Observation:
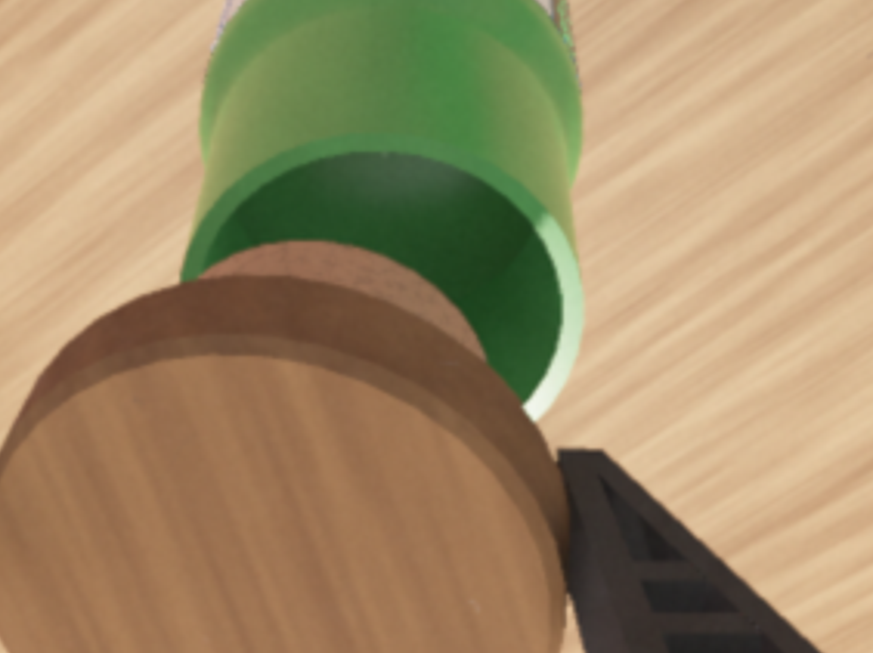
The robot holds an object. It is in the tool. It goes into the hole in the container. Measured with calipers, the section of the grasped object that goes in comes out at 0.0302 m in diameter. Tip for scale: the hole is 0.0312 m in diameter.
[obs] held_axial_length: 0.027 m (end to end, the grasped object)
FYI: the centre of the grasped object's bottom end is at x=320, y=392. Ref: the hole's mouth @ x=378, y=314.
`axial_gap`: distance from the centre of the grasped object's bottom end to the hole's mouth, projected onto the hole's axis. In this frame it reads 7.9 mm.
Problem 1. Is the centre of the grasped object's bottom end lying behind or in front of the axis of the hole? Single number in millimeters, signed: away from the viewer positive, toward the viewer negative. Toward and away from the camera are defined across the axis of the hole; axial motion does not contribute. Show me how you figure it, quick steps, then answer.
Leading end at x=320, y=392, hole at x=378, y=314
Gap along the axis ≈ 7.9 mm
Pushed straight in, it lands at x=326, y=340
Its miss has a component of 31.2 px away from the viewer
Scale that way ≈ 9.93 px/mm
Offset = 31.2 / 9.93 = 3.1 mm
Final answer: 3.1
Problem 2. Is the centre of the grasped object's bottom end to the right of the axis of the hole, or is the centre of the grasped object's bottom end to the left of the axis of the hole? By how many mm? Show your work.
Leading end at x=320, y=392, hole at x=378, y=314
Gap along the axis ≈ 7.9 mm
Pushed straight in, it lands at x=326, y=340
Its miss has a component of 50.2 px to the left
Scale that way ≈ 11.71 px/mm
Offset = 50.2 / 11.71 = 4.3 mm
Final answer: Left, 4.3 mm
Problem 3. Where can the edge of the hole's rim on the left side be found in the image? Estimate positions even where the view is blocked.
x=197, y=298
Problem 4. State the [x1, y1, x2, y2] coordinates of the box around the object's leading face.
[153, 242, 492, 532]
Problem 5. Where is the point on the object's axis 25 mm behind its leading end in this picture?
x=265, y=586
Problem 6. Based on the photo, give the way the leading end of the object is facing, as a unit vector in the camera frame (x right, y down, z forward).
[0.17, -0.44, 0.88]
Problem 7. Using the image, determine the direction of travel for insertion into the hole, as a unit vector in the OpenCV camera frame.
[0.07, -0.45, 0.89]
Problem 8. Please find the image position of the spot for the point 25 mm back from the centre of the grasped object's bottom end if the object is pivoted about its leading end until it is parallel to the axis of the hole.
x=300, y=591
